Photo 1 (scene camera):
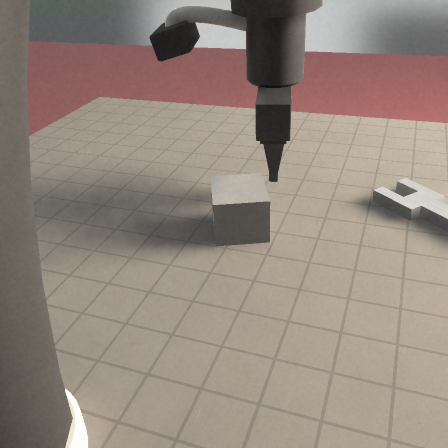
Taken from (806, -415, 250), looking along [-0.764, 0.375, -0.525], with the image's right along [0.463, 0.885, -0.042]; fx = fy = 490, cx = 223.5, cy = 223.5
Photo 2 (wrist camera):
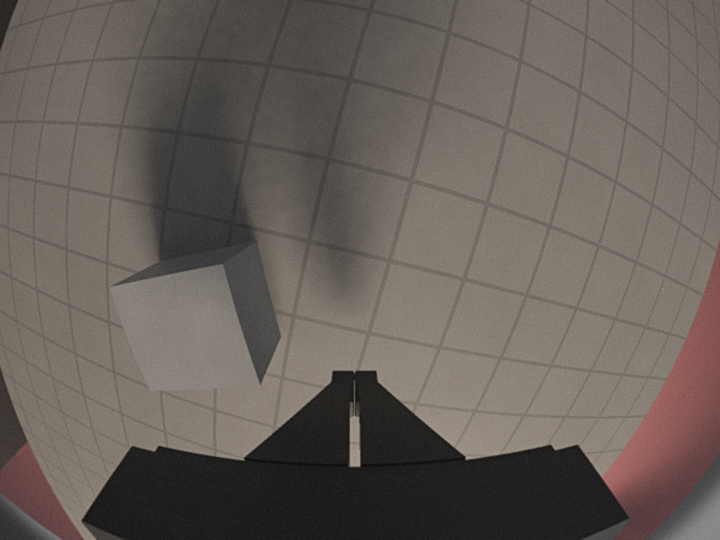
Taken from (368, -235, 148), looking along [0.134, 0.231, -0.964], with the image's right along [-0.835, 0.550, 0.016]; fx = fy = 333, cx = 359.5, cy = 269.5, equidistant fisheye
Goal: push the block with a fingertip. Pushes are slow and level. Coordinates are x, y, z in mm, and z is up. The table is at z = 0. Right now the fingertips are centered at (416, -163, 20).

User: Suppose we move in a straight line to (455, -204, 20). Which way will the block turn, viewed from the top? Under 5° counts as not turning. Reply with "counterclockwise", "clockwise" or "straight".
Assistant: clockwise
